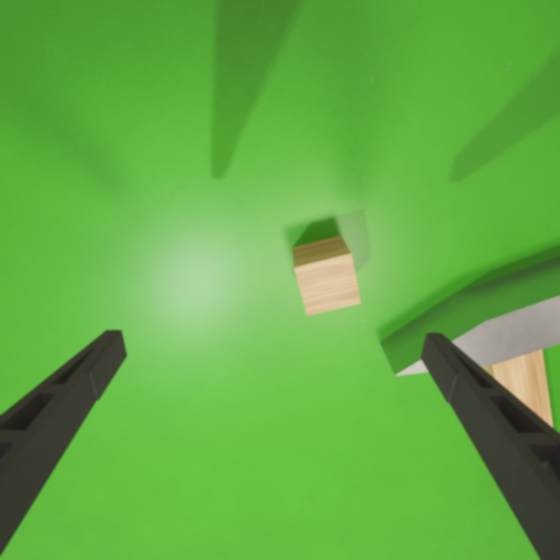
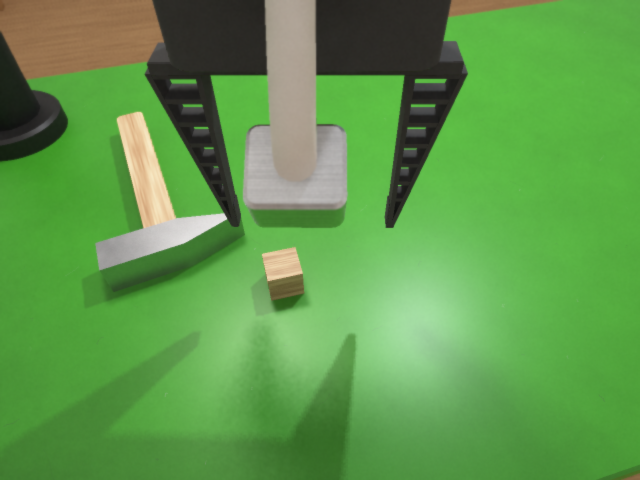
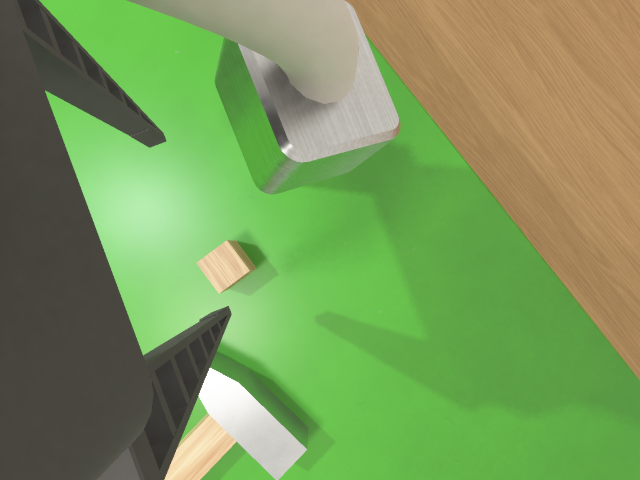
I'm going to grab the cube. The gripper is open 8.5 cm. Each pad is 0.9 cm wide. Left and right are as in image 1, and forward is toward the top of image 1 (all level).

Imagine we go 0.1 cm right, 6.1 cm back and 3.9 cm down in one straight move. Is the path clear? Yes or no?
Yes
